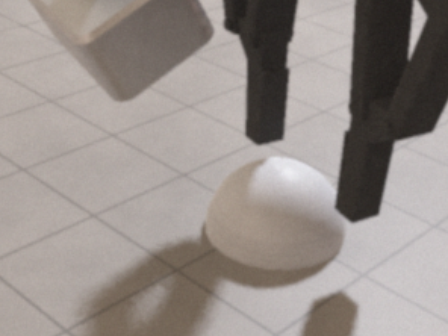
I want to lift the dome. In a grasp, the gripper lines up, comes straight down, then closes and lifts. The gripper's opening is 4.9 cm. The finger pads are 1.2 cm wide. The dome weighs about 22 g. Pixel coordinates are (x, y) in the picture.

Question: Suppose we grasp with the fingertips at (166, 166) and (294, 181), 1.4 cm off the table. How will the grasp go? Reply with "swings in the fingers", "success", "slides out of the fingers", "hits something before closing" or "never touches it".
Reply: hits something before closing
